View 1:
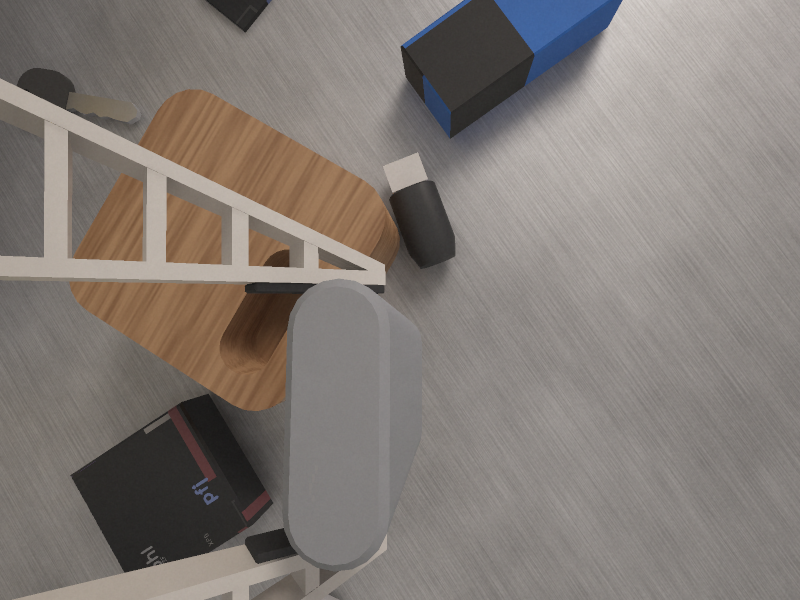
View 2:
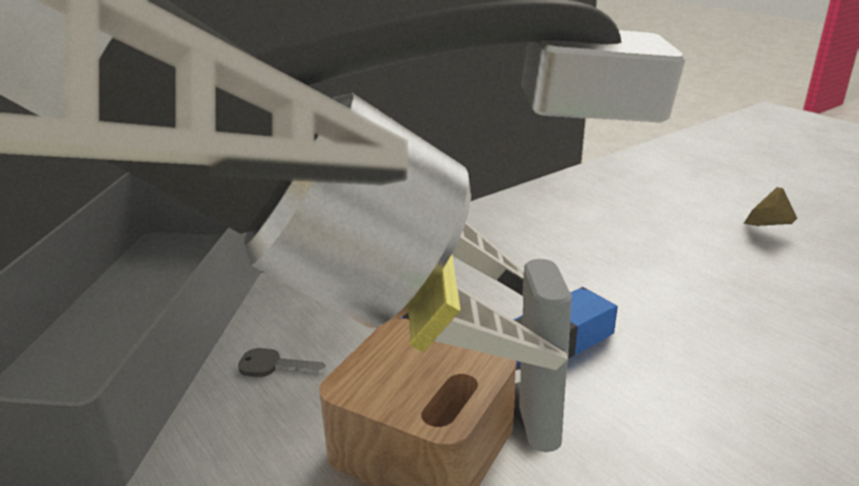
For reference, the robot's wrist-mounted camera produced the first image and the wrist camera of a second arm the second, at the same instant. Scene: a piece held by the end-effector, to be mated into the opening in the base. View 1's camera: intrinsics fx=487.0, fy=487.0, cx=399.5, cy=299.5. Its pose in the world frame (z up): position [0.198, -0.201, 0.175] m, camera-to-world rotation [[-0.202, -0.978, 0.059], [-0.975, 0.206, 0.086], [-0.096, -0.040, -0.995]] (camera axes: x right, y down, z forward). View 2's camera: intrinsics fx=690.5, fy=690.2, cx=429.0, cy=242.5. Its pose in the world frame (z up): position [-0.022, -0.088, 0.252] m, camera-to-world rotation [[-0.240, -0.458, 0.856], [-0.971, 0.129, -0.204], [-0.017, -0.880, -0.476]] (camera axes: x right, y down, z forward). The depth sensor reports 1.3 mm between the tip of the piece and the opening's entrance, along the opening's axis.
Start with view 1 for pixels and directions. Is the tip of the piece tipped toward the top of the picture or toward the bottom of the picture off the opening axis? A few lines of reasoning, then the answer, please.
Tip at (396, 385)
50 mm back along its center line: (363, 404)
If it were straight, that would be at (365, 425)
The difference has a component of 20.9 px toward the top of the picture
At about 6.03 px/mm, that's 20.9 / 6.03 = 3.5 mm
Its rear end leans asin(3.5 / 50) = 4° that way, so its tip points toward the bottom of the picture
=> down
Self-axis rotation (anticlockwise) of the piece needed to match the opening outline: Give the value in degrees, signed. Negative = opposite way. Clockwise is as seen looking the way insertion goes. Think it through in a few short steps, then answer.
Across its tip, its midline runs from (396, 450) to (396, 322)
Matched to the opening, that would run from (363, 440) to (428, 331)
So it's rolled about 31° anticlockwise
=> -31
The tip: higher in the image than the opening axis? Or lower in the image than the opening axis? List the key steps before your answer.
Tip at (396, 385), opening at (266, 312)
Gap along the axis ≈ 1.3 mm
Pushed straight in, it lands at (397, 384)
Its miss has a component of 72.1 px toward the bottom of the picture
Scale that way ≈ 3.63 px/mm
Offset = 72.1 / 3.63 = 19.9 mm
=> lower
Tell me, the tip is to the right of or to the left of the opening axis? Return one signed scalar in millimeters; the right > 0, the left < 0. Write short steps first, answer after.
Tip at (396, 385), opening at (266, 312)
Gap along the axis ≈ 1.3 mm
Pushed straight in, it lands at (397, 384)
Its miss has a component of 131.0 px to the right
Scale that way ≈ 3.55 px/mm
Offset = 131.0 / 3.55 = 36.9 mm
=> +36.9
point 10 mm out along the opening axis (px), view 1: (252, 311)
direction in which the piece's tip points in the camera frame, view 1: [0.10, 0.11, 0.99]
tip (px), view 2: (539, 424)
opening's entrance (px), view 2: (450, 399)
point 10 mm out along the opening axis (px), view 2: (450, 381)
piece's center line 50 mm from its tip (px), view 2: (544, 323)
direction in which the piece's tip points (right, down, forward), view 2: [0.03, 0.91, 0.41]
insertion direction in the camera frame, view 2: [0.02, 0.88, 0.48]
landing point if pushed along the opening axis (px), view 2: (539, 427)
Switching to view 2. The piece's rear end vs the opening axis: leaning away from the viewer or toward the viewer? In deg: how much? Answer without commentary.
away, 4°
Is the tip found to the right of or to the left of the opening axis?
right
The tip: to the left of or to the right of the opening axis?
right
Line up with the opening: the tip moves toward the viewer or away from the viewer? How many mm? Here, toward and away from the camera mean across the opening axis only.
away, 14.3 mm
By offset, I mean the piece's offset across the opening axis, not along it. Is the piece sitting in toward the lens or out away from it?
in
